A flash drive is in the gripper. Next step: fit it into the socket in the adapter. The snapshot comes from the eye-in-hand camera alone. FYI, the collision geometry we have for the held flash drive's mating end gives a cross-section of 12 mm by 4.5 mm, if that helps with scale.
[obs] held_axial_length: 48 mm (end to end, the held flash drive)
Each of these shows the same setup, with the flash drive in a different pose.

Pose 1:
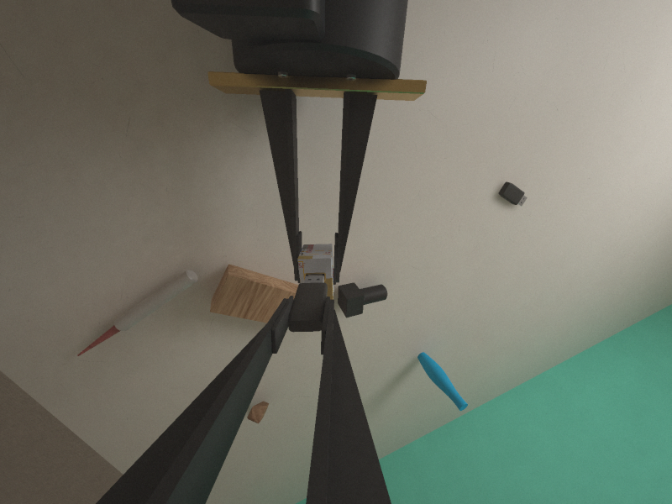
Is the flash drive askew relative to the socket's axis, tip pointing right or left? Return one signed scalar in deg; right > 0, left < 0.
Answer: 0
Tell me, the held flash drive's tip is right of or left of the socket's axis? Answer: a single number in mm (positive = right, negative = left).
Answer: -0.1
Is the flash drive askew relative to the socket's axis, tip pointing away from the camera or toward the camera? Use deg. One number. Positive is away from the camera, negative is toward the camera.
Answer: 0
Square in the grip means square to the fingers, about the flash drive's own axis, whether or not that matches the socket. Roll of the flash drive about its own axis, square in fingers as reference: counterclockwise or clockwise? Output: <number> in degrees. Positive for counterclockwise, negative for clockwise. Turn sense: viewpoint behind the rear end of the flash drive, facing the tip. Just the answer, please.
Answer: 3
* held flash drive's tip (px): x=314, y=278
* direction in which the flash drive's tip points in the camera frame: [0.01, -0.35, 0.94]

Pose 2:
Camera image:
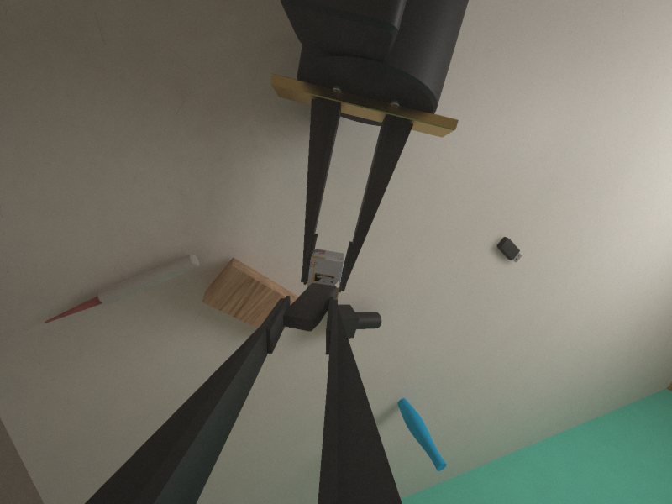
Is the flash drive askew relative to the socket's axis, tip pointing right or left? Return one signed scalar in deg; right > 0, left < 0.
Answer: 15
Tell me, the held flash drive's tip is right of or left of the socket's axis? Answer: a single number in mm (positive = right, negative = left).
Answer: 4.6
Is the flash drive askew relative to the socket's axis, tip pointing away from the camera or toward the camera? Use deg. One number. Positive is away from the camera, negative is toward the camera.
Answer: -9
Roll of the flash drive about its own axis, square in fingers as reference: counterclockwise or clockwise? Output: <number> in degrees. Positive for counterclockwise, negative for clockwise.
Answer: 1
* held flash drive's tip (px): x=330, y=281
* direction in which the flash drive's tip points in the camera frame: [0.30, -0.30, 0.91]

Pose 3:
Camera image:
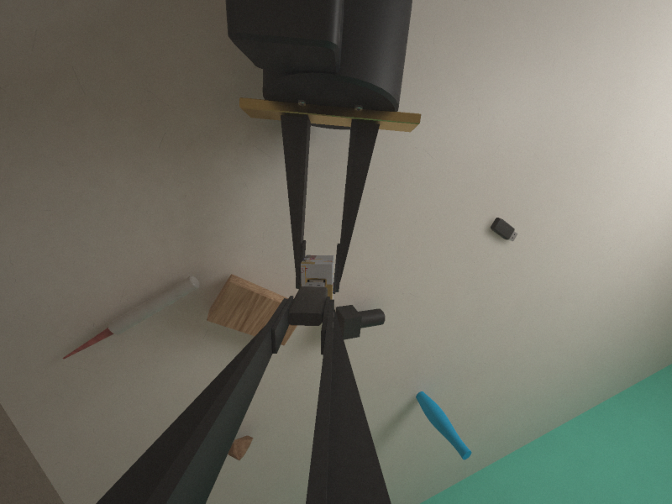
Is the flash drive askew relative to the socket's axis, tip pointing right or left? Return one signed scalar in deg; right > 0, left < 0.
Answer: 0
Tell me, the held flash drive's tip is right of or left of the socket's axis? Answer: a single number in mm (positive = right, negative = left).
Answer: 0.0
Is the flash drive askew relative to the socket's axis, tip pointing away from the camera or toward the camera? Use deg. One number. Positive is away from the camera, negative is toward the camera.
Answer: 0
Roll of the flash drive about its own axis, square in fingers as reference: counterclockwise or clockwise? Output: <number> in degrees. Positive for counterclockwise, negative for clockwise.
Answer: 0
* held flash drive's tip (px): x=315, y=285
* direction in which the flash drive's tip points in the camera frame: [0.02, -0.19, 0.98]

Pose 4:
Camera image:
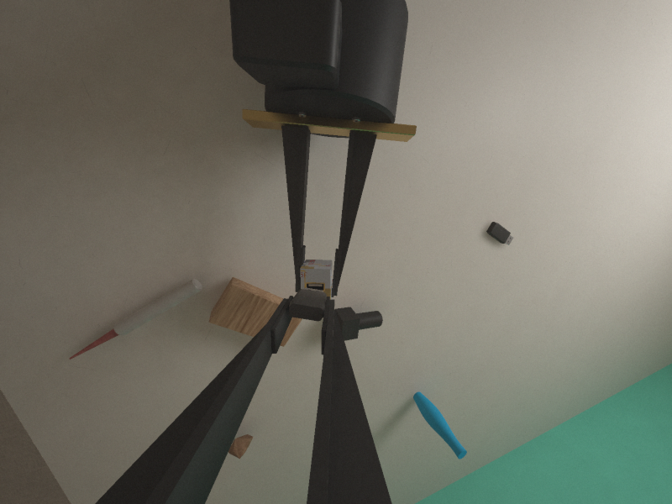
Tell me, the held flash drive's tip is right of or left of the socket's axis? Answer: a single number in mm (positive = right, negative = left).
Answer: 0.0
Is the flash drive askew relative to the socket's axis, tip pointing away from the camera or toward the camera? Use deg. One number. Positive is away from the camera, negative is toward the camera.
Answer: 10
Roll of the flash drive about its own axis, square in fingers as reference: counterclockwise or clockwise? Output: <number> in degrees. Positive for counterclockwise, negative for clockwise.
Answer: -9
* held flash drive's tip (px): x=313, y=292
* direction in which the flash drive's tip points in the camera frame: [-0.02, -0.02, 1.00]
